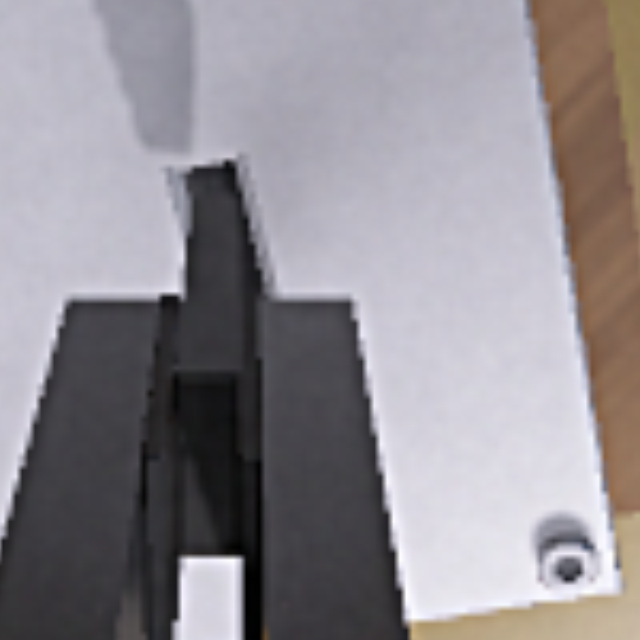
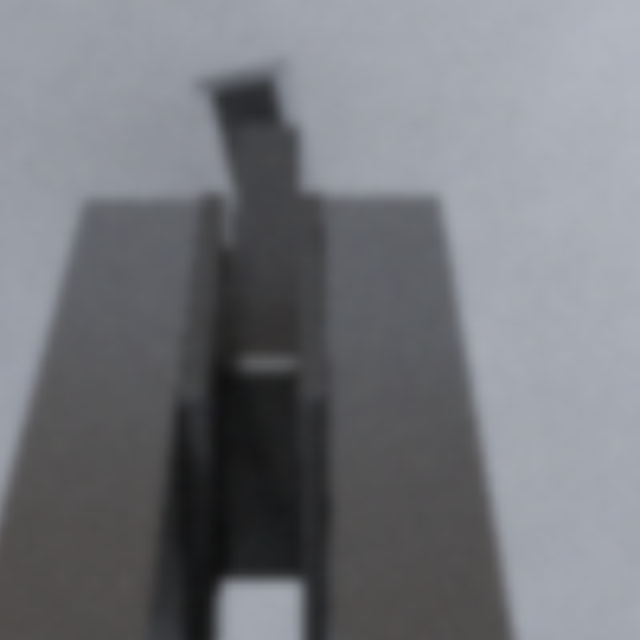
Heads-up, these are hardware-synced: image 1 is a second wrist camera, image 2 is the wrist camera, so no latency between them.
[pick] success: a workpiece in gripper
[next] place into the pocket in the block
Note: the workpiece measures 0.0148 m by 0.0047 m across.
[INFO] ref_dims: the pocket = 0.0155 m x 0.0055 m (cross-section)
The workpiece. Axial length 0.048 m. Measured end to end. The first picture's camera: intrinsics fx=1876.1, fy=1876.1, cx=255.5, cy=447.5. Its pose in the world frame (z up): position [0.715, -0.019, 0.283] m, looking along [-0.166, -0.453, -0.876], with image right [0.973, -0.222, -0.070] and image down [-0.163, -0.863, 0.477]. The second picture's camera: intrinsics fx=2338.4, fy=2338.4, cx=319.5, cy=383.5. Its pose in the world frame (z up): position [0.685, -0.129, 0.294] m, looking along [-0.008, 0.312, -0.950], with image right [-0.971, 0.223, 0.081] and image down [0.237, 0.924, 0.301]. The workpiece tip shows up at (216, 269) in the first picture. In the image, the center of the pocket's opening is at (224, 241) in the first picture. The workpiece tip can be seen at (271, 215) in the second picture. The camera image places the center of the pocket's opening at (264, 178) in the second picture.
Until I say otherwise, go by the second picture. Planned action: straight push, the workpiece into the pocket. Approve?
Not yet. Swing the workpiece's tail end 4° to the right and 6° toward the top of the picture, pivoting on its leading end. Roll it 13° anticlockwise, as seen from its tail end. Shift the workpiece 1 mm toward the top of the picture. Then slide it straight in.
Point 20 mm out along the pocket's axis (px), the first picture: (205, 324)
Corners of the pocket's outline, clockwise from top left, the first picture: (179, 175), (233, 164), (267, 305), (215, 315)
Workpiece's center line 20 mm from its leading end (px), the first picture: (213, 339)
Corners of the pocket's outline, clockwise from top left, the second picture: (209, 95), (275, 79), (318, 259), (253, 275)
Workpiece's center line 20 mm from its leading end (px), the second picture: (267, 307)
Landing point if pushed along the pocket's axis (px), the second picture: (264, 189)
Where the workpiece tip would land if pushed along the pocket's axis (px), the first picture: (224, 233)
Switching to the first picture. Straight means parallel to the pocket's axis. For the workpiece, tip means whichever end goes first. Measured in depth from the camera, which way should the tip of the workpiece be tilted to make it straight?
Toward the camera
